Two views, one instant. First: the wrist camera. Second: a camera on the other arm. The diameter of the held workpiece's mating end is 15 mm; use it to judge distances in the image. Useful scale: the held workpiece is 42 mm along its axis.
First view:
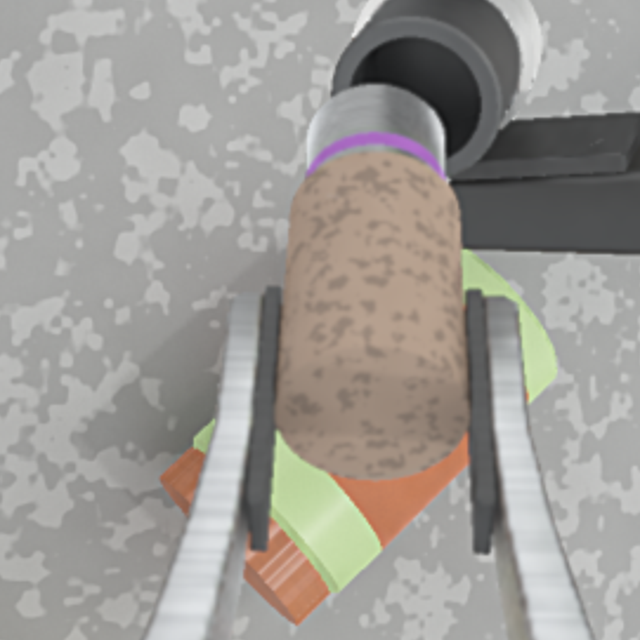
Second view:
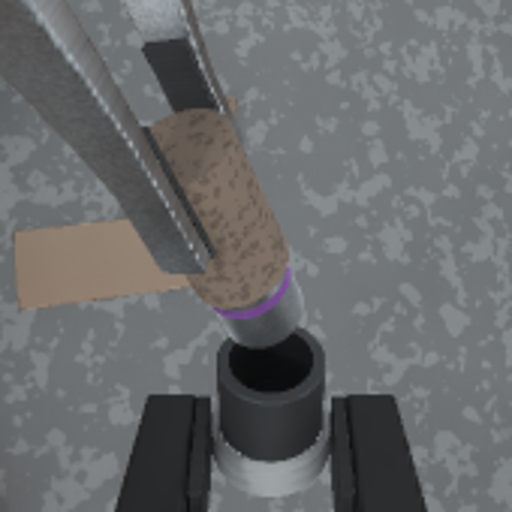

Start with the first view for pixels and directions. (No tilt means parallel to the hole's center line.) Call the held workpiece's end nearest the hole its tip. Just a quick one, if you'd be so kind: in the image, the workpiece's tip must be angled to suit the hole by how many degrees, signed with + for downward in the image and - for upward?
+16°

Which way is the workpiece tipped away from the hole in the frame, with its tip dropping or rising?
rising

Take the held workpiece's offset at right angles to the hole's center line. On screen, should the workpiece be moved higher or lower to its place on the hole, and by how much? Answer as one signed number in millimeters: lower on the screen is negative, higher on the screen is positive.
+1.5 mm

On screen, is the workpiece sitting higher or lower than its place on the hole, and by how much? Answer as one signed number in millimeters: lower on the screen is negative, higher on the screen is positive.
-1.5 mm

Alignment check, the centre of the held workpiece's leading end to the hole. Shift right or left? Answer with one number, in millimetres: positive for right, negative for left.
2.6

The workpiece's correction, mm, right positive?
2.6 mm

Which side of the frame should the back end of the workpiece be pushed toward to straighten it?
Left

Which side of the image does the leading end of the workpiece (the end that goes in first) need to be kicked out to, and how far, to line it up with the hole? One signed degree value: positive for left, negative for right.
-12°
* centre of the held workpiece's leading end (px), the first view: x=375, y=137
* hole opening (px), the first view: x=414, y=101
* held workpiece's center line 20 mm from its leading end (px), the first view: x=374, y=256
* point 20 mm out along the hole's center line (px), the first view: x=374, y=165
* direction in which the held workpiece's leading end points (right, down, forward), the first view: [0.01, -0.65, 0.76]
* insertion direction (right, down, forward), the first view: [0.23, -0.41, 0.88]
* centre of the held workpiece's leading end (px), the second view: x=265, y=313
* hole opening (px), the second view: x=271, y=358
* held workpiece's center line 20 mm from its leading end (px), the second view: x=227, y=242
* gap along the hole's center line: 8.3 mm
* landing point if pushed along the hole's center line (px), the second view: x=265, y=346
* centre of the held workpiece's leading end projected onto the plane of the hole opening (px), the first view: x=392, y=112
